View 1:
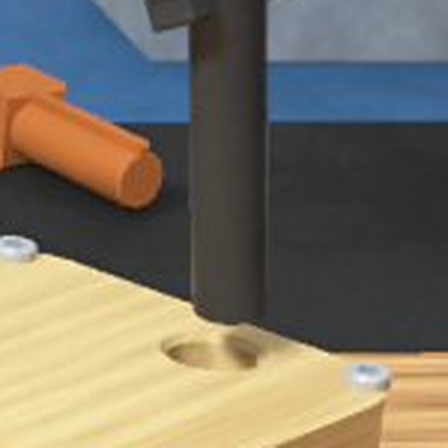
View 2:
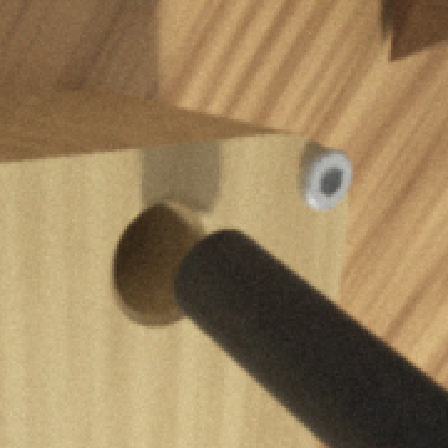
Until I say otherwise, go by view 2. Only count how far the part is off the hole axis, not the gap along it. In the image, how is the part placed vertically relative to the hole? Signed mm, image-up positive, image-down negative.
+1 mm
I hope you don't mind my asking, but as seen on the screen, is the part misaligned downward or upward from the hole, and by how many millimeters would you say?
Upward, 1 mm
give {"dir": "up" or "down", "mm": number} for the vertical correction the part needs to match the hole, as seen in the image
{"dir": "down", "mm": 1}
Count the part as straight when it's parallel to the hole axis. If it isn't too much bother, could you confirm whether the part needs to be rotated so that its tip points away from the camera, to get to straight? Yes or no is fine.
Yes
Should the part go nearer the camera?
Yes
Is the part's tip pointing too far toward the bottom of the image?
No
